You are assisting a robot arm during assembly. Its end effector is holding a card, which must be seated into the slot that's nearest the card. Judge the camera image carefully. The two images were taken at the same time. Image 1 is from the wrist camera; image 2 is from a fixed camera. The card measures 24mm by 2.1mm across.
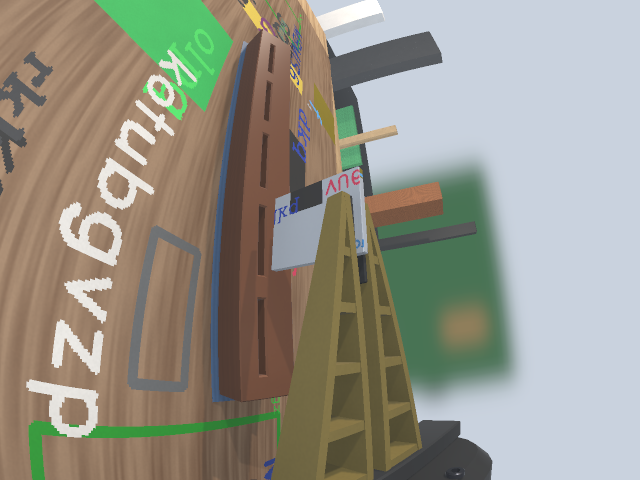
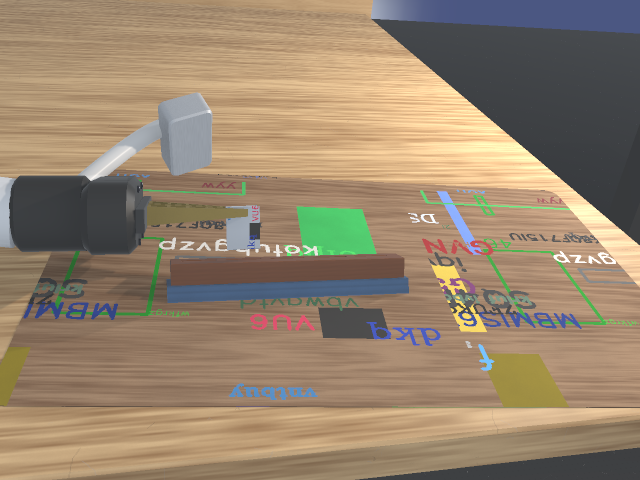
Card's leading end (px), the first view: (275, 233)
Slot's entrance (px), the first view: (262, 239)
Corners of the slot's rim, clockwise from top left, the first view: (260, 205), (265, 207), (265, 275), (258, 274)
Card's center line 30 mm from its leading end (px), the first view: (356, 209)
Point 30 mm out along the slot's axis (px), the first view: (326, 210)
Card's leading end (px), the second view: (243, 249)
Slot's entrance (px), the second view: (243, 259)
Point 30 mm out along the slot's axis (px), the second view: (243, 218)
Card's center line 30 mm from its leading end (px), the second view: (242, 208)
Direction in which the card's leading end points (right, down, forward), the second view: [-0.01, 0.96, 0.28]
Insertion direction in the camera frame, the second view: [-0.01, 0.99, 0.15]
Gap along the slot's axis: 7.4 mm
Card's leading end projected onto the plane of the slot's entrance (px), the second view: (243, 259)
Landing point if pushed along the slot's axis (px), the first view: (262, 239)
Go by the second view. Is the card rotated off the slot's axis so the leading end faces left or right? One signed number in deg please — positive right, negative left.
+1
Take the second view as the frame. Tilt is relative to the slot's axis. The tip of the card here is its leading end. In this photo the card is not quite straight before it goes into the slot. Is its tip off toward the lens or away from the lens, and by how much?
Away from the lens, 7°
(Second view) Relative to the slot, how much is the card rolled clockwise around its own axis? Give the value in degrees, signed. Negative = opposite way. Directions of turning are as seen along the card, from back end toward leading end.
+2
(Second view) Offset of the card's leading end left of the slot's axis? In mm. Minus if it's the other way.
+0.2
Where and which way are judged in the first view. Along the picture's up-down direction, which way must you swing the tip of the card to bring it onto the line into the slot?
Downward
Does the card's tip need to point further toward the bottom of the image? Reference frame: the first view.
Yes
